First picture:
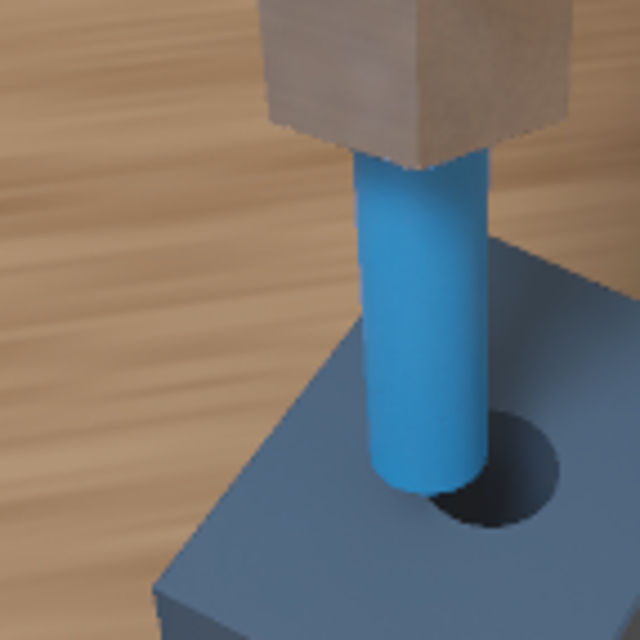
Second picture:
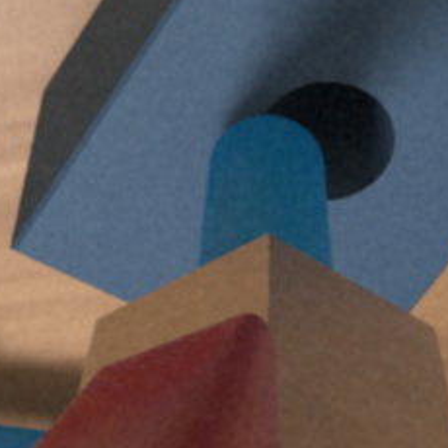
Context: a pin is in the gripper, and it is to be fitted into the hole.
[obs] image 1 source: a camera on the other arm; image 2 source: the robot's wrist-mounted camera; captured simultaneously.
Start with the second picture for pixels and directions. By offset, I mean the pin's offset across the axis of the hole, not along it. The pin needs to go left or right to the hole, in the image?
Right

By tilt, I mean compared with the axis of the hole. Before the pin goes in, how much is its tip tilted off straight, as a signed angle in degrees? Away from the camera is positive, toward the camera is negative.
+11°

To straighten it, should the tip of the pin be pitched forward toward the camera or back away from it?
The tip should be pitched forward toward the camera.
